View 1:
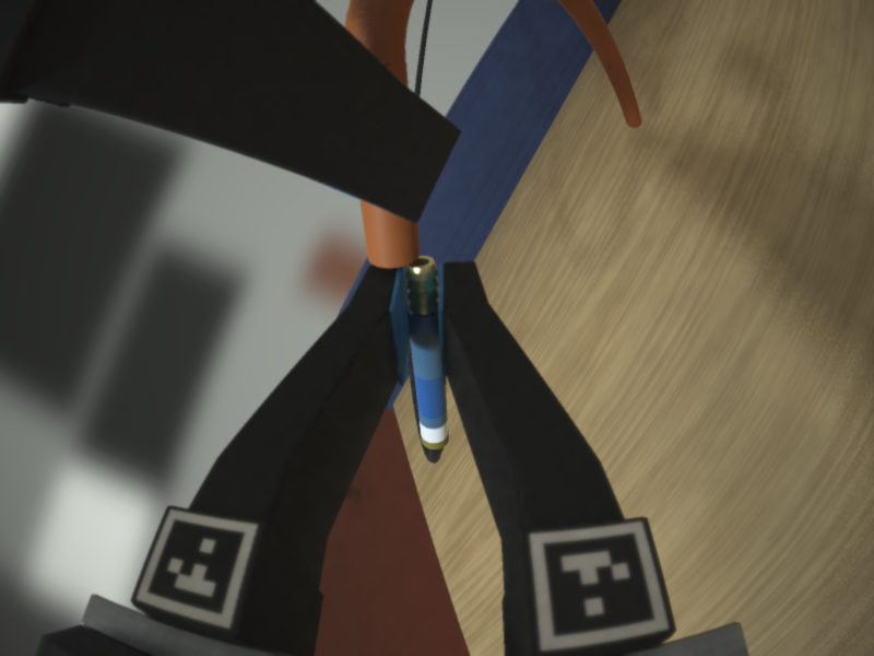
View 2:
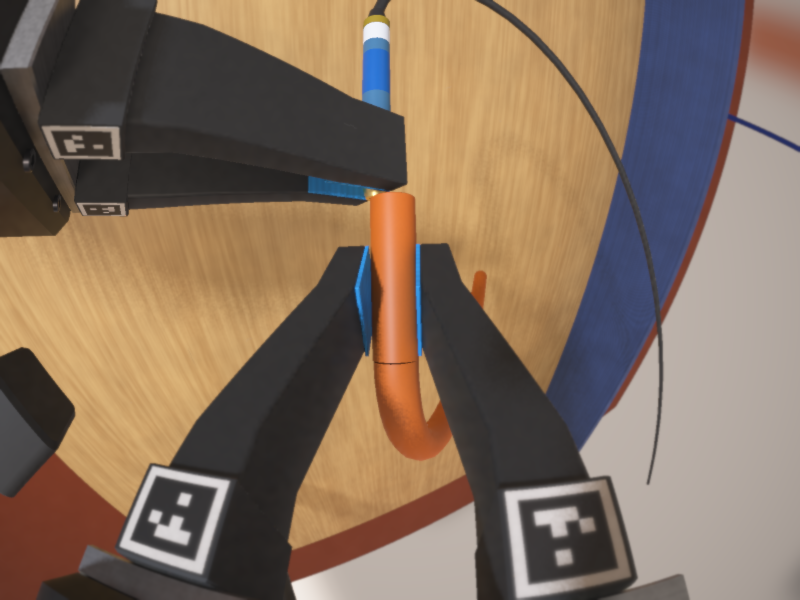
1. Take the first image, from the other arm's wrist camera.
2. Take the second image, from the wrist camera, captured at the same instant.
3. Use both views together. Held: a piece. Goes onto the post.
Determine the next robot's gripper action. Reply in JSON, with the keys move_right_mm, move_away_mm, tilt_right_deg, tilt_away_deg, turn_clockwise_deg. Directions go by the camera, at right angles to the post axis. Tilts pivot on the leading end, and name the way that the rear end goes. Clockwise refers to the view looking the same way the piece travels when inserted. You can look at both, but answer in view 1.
{"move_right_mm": 6.9, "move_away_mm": -2.0, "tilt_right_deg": 0, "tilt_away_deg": 0, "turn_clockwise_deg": 0}
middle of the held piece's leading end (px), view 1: [394, 255]
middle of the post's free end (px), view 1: [420, 261]
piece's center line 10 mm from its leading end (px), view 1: [390, 221]
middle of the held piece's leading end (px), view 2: [392, 198]
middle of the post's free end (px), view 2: [376, 198]
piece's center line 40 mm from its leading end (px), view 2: [395, 327]
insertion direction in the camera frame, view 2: [-0.02, -1.00, 0.03]
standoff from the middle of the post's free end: 1.5 mm
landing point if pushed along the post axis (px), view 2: [392, 193]
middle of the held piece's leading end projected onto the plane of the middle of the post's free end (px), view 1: [394, 260]
